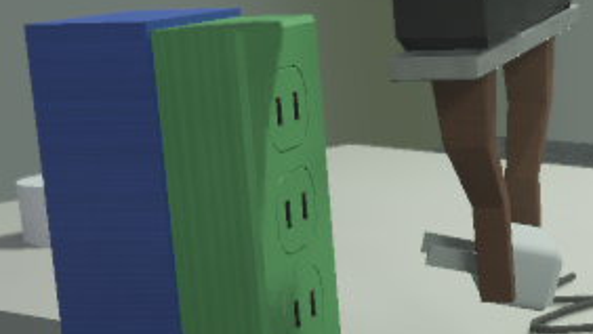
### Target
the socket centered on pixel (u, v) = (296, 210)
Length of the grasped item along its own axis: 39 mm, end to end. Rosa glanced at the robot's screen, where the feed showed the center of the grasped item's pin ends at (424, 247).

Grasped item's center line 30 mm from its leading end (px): (522, 265)
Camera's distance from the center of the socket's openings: 46.2 cm
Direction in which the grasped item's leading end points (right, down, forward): [-0.93, -0.18, -0.32]
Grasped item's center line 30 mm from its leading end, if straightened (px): (523, 247)
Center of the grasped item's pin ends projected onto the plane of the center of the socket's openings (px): (305, 248)
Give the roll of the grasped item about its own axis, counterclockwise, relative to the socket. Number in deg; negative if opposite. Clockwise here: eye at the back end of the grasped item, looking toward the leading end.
2
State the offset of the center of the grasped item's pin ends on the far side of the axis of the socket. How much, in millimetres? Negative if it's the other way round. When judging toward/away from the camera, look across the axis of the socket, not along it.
6.6
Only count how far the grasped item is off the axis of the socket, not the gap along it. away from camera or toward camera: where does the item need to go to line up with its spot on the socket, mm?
toward camera, 6.6 mm
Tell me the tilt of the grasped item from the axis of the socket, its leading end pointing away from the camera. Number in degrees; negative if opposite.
-27
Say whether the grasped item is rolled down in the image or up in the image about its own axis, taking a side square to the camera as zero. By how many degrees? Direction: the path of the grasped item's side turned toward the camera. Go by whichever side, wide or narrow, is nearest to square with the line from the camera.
Down, 15°
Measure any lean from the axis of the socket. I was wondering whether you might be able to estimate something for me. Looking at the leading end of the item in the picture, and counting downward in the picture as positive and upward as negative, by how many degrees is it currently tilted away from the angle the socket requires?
-11°
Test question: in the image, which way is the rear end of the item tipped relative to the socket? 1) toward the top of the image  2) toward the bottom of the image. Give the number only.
2
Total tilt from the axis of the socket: 29°
